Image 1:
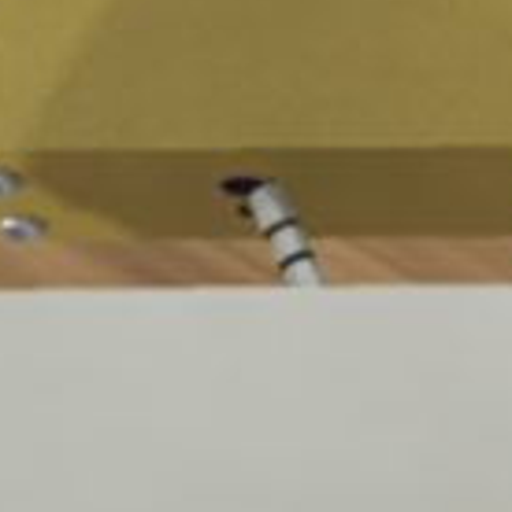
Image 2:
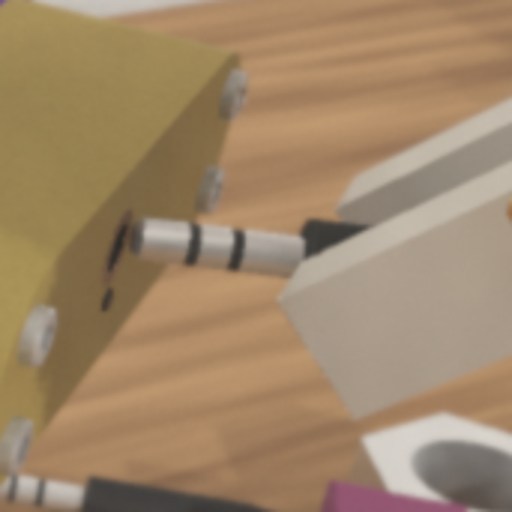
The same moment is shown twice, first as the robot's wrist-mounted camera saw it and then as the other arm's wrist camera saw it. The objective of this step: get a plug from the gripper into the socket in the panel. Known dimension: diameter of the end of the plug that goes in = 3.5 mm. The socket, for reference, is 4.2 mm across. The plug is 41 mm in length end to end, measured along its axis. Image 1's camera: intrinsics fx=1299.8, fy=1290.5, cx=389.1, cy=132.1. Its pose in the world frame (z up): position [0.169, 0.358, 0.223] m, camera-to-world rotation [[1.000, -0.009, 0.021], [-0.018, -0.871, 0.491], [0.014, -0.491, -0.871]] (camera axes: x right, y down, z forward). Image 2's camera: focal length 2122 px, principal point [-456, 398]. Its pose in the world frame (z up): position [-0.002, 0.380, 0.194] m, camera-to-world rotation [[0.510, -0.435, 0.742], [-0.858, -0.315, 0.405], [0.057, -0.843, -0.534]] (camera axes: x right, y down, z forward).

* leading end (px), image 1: [264, 190]
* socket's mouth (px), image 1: [243, 186]
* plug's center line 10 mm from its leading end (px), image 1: [305, 281]
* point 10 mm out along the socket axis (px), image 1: [238, 284]
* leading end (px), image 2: [132, 237]
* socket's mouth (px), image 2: [117, 247]
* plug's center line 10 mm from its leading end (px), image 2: [255, 253]
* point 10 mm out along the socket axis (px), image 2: [237, 282]
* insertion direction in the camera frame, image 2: [-0.86, -0.31, 0.41]
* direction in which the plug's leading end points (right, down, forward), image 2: [-0.99, -0.14, 0.07]
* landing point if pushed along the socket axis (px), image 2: [125, 234]
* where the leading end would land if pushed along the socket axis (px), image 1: [264, 184]
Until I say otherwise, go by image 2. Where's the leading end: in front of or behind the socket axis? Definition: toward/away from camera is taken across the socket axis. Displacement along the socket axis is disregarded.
behind
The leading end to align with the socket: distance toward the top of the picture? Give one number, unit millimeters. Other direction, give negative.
-1.2
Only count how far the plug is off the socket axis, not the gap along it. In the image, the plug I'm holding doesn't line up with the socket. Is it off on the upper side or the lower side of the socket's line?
upper
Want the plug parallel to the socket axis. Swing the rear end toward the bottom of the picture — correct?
yes
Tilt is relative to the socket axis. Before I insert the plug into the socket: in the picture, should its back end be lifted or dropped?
Dropped
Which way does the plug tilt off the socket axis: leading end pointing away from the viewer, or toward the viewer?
toward
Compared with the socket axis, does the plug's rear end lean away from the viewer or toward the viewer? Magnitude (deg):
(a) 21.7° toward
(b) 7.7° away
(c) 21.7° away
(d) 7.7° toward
c
